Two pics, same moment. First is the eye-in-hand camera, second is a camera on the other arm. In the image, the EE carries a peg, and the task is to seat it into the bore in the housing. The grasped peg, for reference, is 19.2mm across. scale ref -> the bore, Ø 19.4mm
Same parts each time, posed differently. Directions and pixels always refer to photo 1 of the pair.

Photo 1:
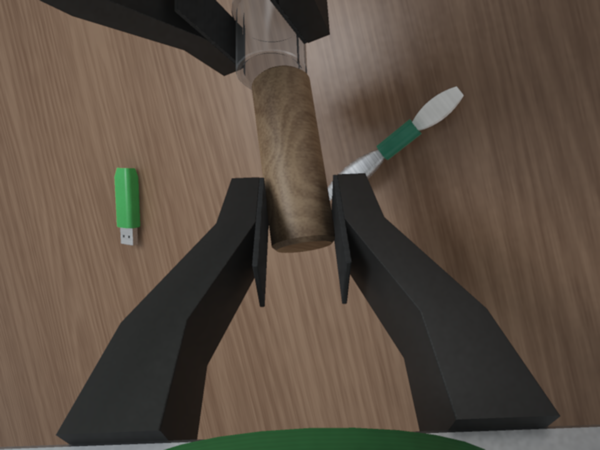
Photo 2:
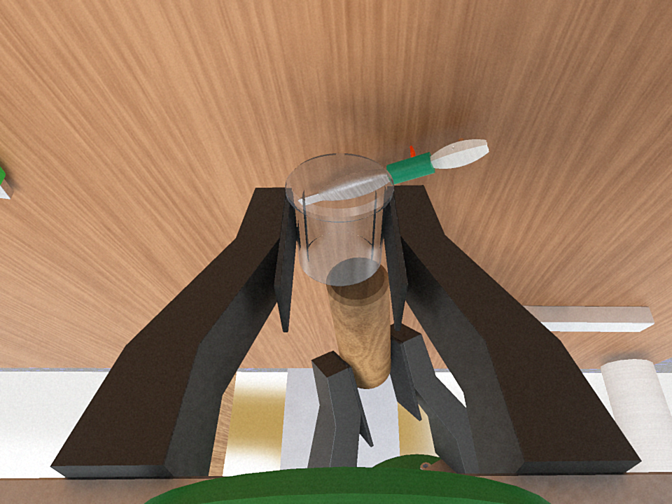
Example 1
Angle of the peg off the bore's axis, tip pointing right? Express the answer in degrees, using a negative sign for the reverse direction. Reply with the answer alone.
-5.9
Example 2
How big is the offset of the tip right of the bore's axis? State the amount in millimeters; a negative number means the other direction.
2.8

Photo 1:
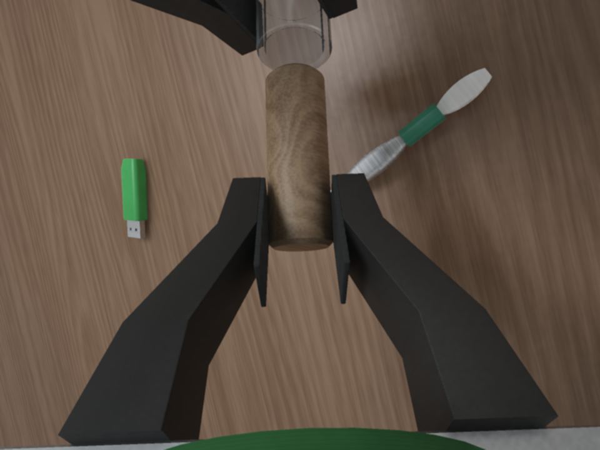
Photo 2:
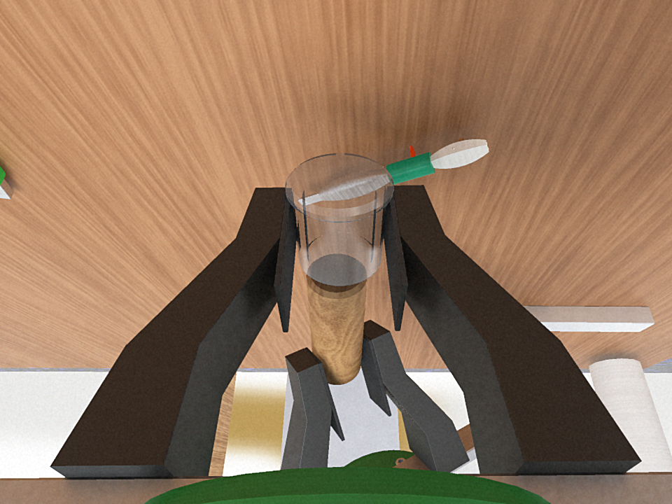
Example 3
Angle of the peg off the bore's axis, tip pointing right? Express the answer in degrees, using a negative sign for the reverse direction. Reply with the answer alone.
0.0
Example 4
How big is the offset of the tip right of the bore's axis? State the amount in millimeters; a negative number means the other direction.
-0.3

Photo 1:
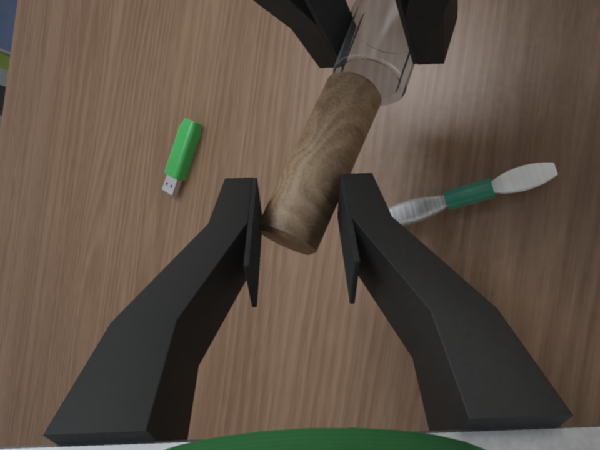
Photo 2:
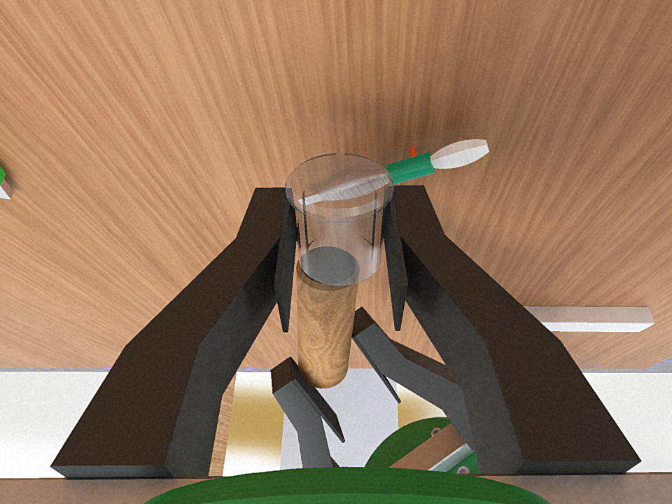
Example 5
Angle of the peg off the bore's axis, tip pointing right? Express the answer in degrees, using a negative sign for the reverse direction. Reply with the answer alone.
3.9
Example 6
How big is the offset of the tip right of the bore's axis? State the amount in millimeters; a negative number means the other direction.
-3.3
